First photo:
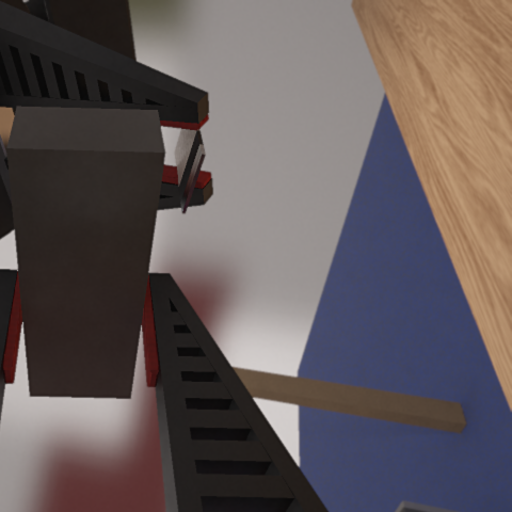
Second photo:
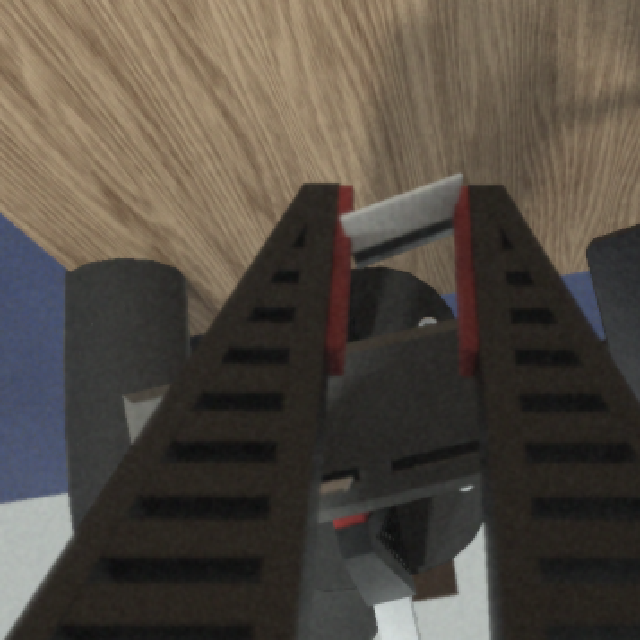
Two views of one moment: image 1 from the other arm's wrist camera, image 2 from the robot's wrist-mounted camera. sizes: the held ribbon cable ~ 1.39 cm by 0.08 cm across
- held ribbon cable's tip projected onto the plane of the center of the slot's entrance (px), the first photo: (197, 202)
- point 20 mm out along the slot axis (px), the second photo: (450, 462)
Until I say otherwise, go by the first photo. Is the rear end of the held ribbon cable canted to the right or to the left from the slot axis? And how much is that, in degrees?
right, 2.2°
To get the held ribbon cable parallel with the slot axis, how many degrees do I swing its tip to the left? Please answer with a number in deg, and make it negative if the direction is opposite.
-2.2
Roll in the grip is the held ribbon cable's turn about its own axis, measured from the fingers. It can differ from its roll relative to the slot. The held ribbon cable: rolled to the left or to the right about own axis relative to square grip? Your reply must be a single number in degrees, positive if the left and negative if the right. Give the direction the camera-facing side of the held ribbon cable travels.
-20.8
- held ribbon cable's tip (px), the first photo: (193, 185)
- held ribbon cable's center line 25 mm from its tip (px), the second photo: (401, 200)
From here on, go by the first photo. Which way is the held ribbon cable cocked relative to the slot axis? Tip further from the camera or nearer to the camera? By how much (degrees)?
nearer, 0.5°
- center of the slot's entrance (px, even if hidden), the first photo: (52, 203)
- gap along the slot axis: 6.3 mm
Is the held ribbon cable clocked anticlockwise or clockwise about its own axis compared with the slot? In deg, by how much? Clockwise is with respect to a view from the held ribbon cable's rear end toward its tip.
anticlockwise, 7.4°
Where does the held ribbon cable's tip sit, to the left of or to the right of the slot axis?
right
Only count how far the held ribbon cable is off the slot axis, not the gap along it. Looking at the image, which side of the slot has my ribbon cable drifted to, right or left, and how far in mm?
Right, 28.3 mm
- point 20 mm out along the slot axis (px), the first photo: (57, 153)
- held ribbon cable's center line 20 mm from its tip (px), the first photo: (185, 139)
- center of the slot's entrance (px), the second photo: (442, 454)
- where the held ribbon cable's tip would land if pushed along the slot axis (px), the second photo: (403, 257)
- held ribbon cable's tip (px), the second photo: (403, 249)
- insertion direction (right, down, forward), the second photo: [-0.02, 0.15, 0.99]
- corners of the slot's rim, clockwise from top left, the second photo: (389, 460), (492, 436), (495, 447), (392, 472)
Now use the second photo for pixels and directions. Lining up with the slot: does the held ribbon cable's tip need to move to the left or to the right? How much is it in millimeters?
right, 5.5 mm
